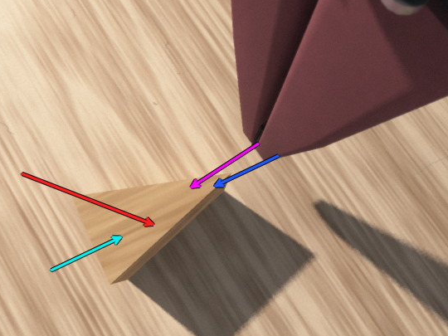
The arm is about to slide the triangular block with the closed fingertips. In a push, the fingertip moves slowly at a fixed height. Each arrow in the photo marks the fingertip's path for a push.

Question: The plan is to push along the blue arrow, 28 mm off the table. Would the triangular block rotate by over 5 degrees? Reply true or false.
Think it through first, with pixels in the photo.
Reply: The push goes from [277, 156] to [215, 185].
In the photo, it goes mostly left.
The center of mass is at [144, 221].
The push's line passes through the center of mass.
Pushing left, through the center of mass, slides it with almost no turn.
Answer: false
